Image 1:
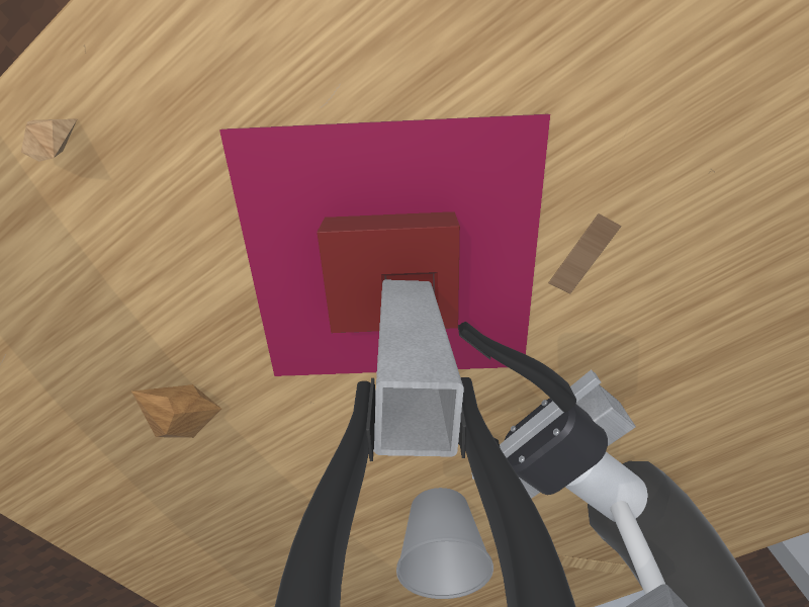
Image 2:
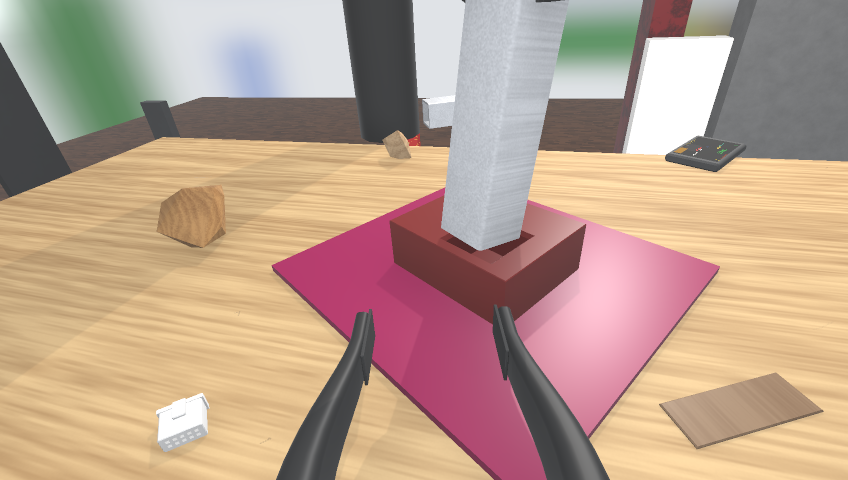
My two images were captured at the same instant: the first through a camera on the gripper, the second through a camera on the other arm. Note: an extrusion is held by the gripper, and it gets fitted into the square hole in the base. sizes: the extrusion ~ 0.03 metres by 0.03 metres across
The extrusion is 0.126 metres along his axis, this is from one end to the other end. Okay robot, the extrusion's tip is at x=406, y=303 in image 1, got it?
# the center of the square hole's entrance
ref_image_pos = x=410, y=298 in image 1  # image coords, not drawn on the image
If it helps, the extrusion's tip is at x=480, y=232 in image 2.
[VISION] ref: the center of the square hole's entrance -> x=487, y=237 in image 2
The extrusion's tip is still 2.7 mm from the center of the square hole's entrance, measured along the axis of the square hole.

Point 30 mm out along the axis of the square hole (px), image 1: x=411, y=322
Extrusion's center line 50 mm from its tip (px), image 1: x=409, y=335
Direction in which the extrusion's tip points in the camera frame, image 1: [-0.03, -0.32, 0.95]
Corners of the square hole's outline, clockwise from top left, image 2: x=445, y=238, x=483, y=217, x=529, y=235, x=490, y=260
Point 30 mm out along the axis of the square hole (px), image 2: x=488, y=183
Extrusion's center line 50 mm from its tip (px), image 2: x=495, y=134
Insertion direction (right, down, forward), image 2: [0.06, 0.85, 0.53]
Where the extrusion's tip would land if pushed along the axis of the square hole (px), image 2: x=479, y=236
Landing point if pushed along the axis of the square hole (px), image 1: x=405, y=301
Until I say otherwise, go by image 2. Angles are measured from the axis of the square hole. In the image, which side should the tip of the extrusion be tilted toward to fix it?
Right
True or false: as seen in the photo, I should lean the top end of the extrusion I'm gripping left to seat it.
True
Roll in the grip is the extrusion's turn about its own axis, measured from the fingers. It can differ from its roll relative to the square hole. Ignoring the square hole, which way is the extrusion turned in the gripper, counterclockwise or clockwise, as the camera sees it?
It's turned clockwise in the gripper.
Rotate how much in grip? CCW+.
+5°
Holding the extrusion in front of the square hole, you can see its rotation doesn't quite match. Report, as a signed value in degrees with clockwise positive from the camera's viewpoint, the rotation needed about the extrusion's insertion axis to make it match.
-5 degrees
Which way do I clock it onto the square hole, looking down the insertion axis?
Counterclockwise
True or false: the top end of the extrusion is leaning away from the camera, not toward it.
True
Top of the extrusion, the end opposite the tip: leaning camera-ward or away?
Away
